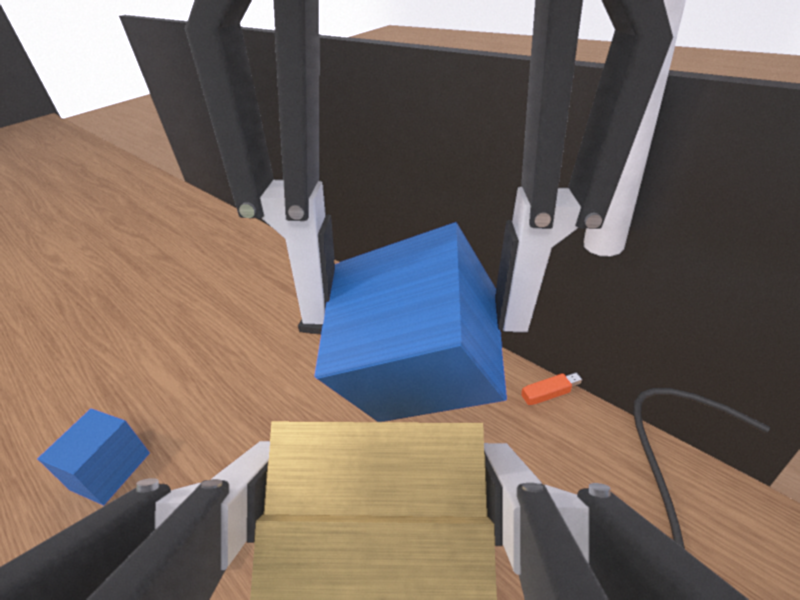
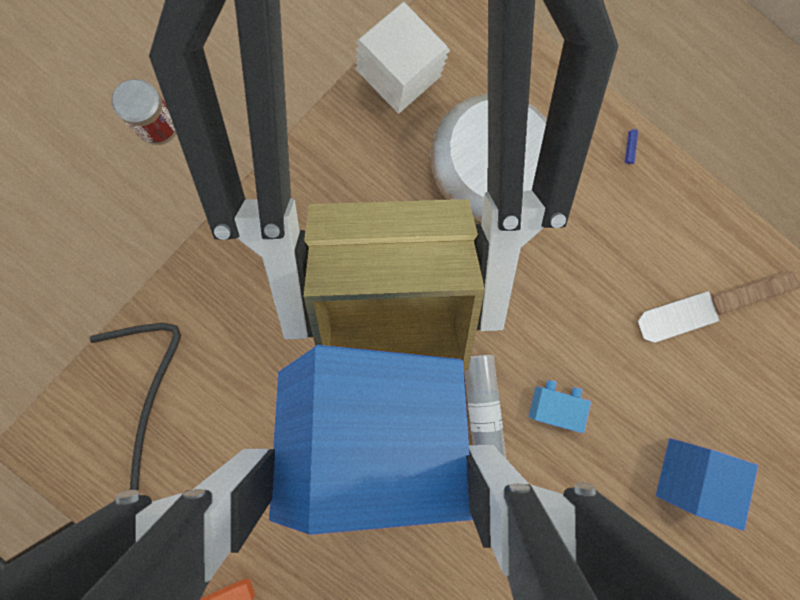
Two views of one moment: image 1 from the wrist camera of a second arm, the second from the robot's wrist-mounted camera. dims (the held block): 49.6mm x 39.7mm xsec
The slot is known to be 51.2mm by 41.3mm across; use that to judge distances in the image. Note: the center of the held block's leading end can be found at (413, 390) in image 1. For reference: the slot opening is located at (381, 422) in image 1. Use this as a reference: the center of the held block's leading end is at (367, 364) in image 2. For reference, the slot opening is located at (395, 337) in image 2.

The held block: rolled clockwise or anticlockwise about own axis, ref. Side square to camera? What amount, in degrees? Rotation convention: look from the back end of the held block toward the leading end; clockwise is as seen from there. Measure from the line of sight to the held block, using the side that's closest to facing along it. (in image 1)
Clockwise, 27.6°

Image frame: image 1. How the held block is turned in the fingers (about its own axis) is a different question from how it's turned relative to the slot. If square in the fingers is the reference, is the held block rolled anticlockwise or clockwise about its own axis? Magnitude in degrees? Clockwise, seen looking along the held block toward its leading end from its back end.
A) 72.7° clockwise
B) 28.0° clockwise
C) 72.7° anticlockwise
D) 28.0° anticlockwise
B

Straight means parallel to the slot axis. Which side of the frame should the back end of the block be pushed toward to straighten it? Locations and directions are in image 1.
Left

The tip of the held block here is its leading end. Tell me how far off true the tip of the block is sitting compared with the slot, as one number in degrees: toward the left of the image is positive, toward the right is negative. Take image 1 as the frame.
2.0°

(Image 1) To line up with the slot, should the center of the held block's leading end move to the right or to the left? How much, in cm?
Left, 0.99 cm

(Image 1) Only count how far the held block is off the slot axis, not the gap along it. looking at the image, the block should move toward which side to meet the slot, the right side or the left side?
the left side

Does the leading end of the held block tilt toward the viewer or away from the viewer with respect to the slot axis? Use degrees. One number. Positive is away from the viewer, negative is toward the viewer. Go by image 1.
-21.6

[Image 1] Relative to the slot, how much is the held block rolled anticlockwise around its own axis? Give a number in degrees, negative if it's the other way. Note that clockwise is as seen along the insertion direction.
-27.6
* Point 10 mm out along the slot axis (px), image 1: (382, 390)
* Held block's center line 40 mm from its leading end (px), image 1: (415, 291)
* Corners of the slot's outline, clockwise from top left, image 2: (313, 301), (475, 295), (462, 366), (328, 373)
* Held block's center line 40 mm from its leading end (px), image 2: (367, 493)
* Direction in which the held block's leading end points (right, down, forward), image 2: [-0.02, -0.94, 0.34]
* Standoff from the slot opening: 1.02 cm
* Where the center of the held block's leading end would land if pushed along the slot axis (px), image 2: (367, 340)
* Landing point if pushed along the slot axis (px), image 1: (413, 423)

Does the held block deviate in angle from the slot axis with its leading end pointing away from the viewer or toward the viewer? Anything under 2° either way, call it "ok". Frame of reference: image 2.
Toward
